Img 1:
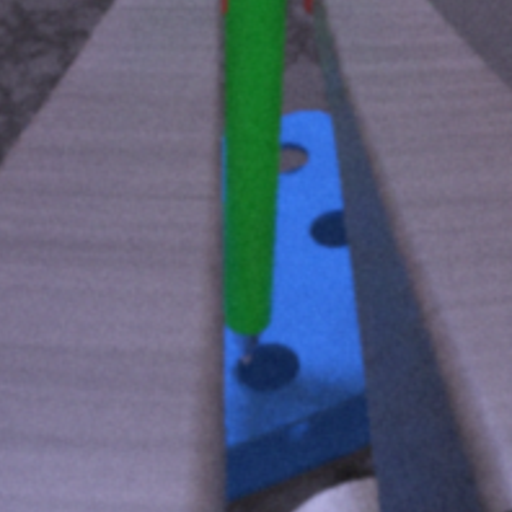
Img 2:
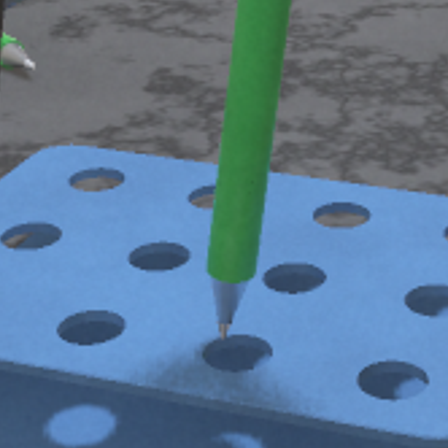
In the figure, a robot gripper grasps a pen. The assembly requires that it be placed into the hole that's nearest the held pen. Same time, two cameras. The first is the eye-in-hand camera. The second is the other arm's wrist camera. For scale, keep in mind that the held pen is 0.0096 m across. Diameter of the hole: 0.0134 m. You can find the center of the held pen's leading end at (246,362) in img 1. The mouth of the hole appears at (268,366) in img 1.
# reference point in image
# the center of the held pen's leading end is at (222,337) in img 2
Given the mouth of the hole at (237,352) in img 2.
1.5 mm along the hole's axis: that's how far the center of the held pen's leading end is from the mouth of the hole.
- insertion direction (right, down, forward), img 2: [-0.01, 0.97, 0.23]
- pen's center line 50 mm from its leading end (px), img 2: (252,101)
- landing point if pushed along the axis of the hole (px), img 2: (222,344)
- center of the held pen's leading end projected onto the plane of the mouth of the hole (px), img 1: (247,366)
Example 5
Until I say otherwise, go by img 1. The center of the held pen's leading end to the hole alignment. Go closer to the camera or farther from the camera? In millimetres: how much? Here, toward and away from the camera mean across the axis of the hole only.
closer, 1.0 mm
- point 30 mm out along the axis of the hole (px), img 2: (235,207)
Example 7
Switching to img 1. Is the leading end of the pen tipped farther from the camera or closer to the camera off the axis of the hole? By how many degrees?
closer, 1°
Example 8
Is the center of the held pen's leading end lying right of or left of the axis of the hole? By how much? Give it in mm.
left, 4.3 mm
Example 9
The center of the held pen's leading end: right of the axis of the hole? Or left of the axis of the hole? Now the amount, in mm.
left, 4.3 mm
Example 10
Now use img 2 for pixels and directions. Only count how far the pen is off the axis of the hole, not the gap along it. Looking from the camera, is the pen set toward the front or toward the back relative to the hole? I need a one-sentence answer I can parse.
It is set toward the back.
